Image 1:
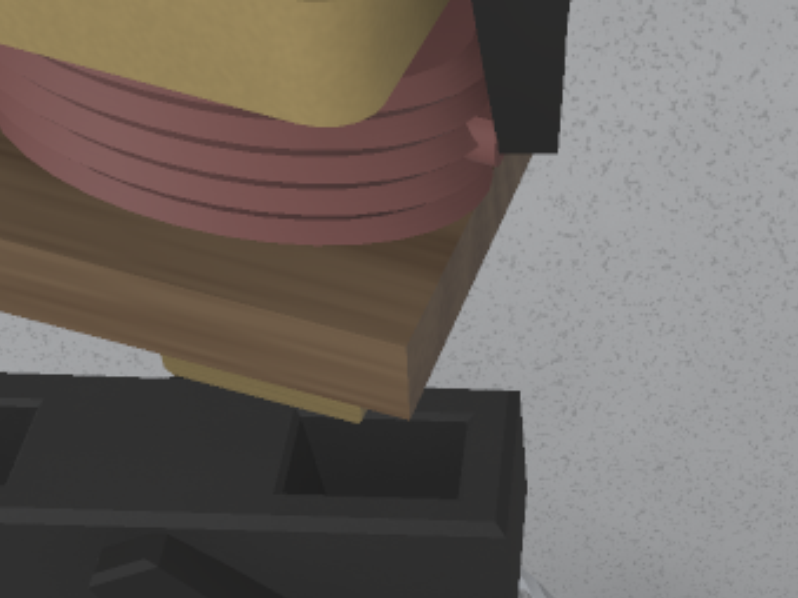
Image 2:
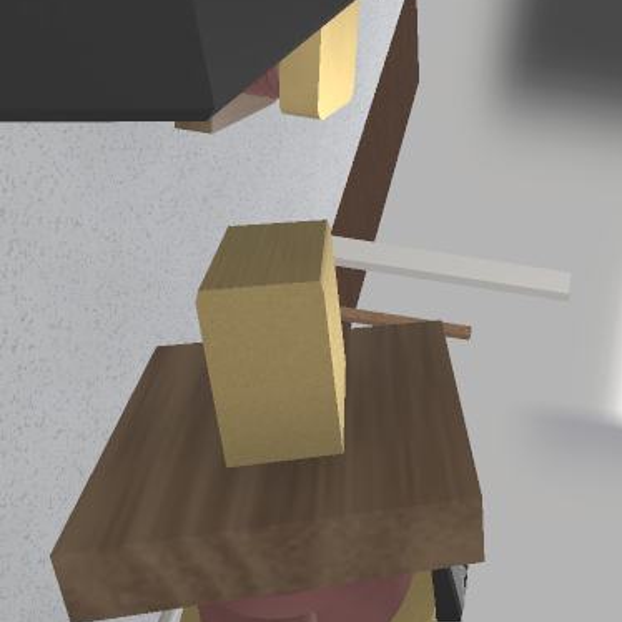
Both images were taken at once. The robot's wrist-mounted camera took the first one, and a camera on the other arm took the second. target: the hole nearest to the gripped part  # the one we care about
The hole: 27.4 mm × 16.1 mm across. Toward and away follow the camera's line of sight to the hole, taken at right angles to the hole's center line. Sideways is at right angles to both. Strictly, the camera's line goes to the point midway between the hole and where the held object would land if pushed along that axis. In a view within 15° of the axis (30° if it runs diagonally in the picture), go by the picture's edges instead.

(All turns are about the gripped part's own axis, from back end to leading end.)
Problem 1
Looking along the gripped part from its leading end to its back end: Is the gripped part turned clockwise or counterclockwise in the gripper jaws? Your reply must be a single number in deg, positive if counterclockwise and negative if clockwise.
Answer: 12
